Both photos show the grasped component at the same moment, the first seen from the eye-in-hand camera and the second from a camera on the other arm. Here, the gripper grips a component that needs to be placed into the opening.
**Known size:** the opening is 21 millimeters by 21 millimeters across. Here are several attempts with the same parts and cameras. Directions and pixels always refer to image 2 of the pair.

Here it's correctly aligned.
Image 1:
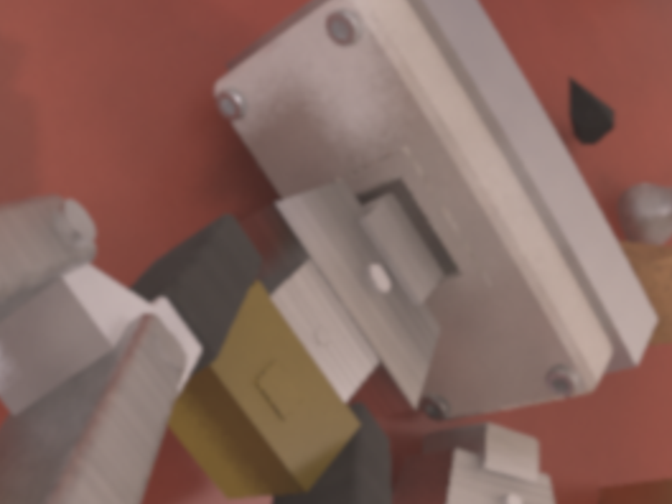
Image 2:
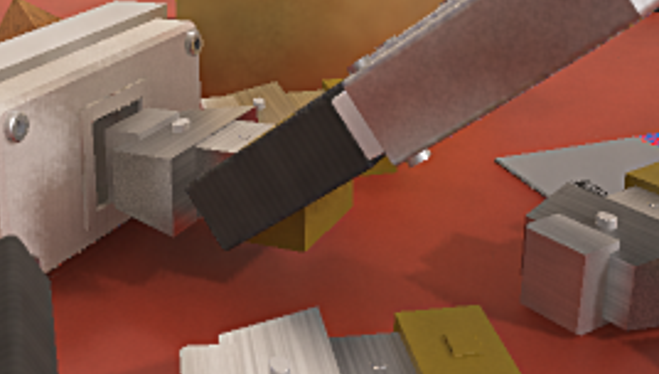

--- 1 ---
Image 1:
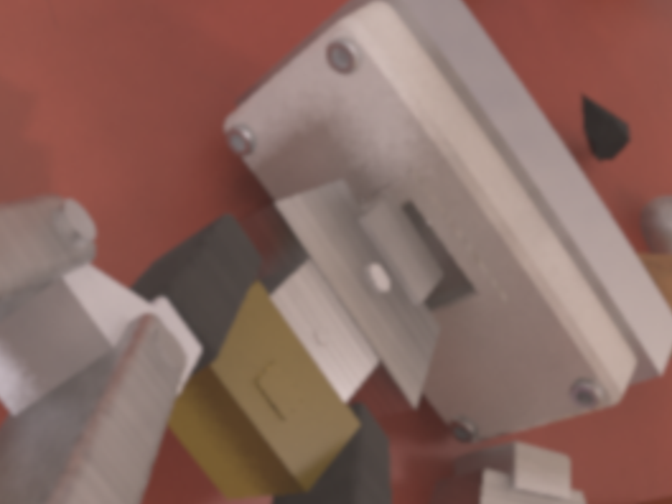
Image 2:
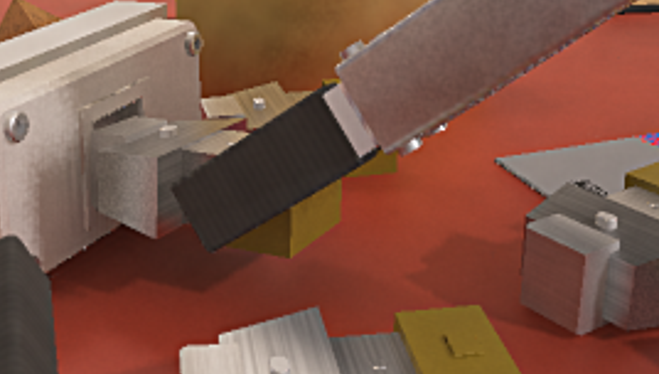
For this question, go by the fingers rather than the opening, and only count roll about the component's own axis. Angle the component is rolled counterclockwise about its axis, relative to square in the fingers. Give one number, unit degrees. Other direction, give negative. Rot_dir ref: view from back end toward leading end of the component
0

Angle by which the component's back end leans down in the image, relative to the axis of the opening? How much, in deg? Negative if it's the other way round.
0

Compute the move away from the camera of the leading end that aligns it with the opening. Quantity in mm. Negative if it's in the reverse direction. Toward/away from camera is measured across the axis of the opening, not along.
5

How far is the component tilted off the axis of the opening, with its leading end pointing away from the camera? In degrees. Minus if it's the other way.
0
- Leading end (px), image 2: (111, 160)

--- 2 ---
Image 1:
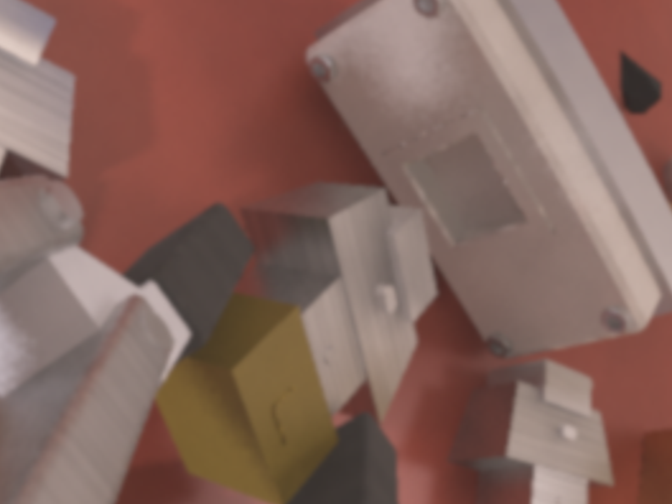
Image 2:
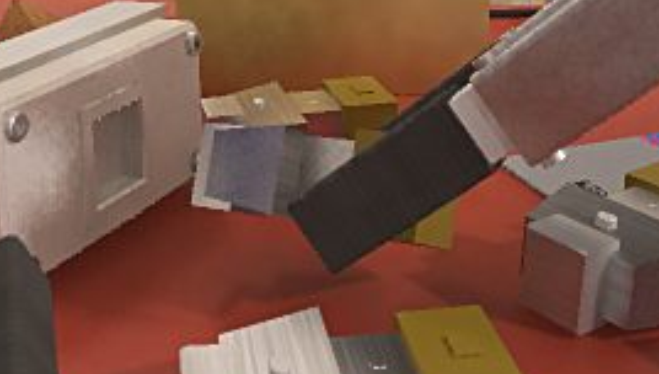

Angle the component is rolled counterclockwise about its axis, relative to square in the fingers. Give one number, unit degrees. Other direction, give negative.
-26

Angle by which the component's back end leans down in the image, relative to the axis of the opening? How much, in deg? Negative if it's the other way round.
-1

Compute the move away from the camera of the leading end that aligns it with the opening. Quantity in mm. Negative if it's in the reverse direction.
4

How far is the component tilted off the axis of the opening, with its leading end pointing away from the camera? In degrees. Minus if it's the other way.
1
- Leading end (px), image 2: (215, 168)

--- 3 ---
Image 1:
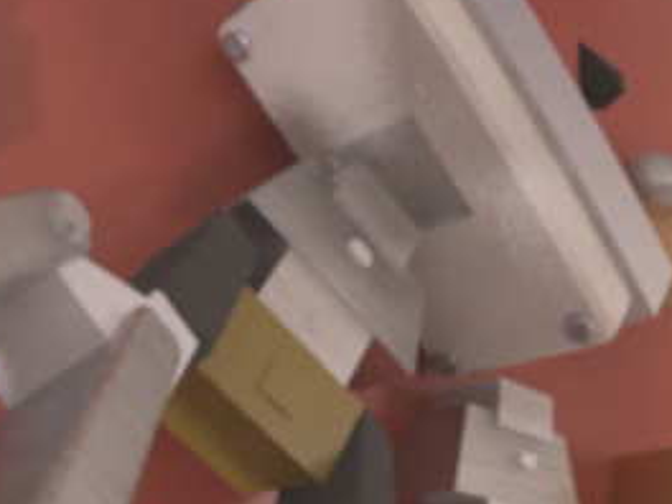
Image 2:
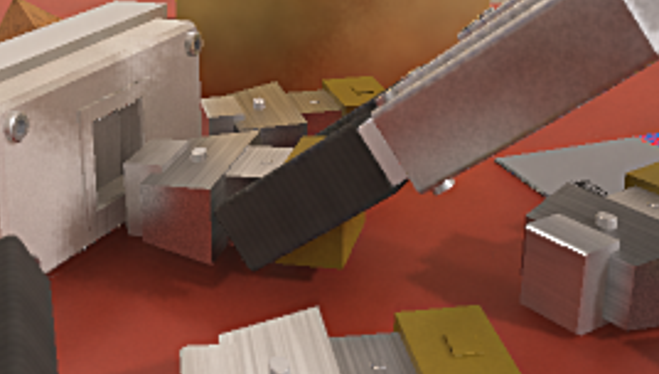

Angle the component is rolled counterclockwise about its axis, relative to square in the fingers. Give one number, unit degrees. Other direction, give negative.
0

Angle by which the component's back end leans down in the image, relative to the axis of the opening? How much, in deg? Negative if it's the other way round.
-5

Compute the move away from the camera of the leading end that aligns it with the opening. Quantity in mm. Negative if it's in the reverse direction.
-4

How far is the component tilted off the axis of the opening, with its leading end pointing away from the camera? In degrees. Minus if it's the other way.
-10
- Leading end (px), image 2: (138, 185)

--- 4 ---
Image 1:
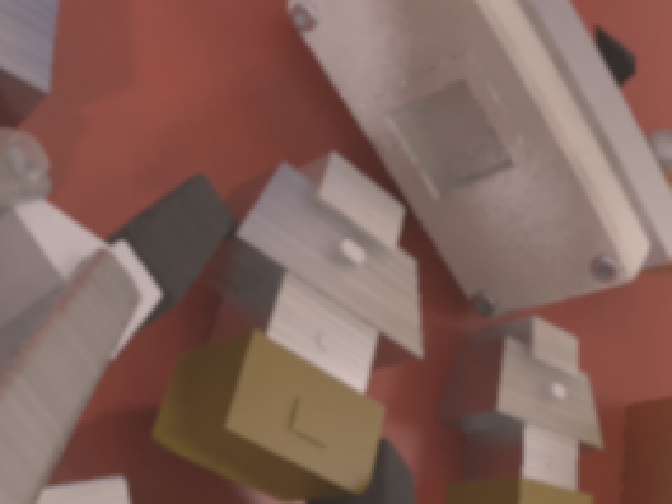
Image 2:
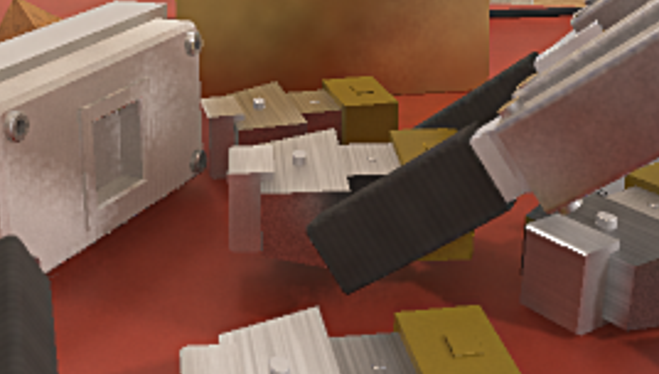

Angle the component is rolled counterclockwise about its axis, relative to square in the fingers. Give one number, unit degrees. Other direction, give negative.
-2

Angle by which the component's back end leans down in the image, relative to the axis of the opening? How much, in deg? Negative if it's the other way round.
-10

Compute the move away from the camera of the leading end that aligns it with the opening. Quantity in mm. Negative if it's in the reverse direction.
4

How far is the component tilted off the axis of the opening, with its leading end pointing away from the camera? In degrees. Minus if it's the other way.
-25
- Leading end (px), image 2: (229, 198)

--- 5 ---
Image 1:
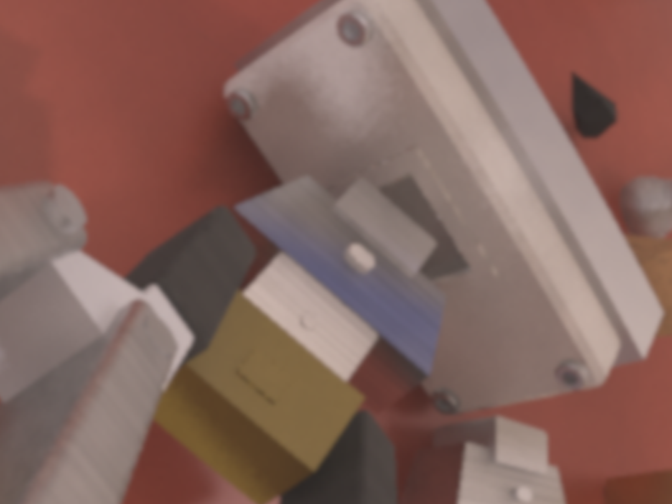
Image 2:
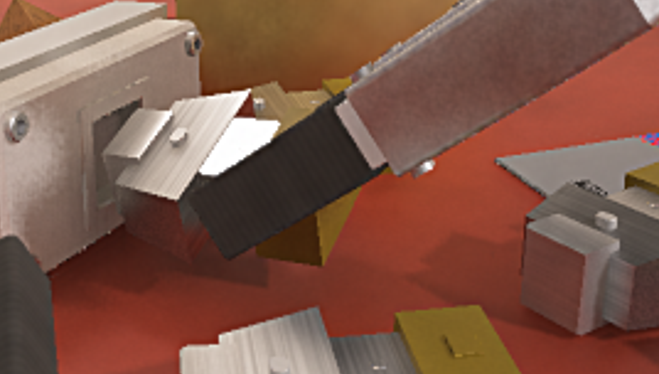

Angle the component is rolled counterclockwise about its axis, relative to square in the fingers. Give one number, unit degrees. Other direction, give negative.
18

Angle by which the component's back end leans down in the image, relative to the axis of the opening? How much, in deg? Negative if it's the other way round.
-1

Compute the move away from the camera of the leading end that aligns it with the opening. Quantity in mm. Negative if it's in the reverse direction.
4

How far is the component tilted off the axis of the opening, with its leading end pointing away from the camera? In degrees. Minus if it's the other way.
-3
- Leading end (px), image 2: (126, 161)
